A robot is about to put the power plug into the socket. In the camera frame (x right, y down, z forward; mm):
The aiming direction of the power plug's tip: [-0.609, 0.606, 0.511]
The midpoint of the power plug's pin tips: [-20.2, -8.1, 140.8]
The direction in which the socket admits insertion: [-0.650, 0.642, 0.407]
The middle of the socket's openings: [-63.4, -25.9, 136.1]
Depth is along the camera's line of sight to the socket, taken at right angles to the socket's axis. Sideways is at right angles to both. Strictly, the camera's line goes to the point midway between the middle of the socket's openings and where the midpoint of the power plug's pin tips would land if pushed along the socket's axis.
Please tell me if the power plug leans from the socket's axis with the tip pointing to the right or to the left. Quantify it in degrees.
right, 2°

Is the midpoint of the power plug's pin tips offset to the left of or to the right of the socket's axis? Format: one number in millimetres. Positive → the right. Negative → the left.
44.5

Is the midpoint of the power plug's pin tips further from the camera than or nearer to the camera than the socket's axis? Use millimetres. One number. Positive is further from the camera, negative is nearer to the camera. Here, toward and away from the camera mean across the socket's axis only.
-3.1

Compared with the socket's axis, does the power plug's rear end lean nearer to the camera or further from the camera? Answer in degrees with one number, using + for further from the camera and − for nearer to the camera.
-6
